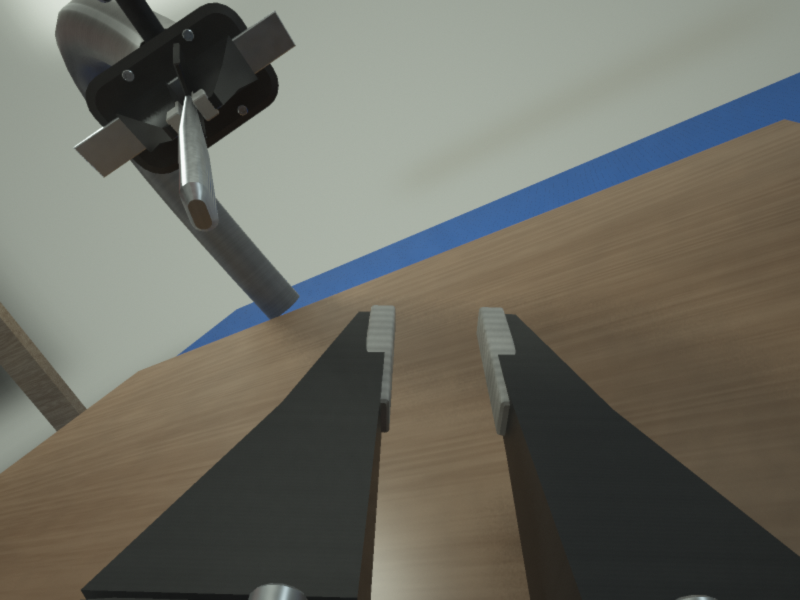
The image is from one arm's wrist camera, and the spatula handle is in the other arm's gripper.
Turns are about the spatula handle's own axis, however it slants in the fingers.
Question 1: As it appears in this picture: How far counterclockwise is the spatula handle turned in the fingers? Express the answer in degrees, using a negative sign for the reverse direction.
-21
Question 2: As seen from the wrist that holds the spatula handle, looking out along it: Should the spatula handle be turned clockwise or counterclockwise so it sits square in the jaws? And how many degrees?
clockwise, 21°
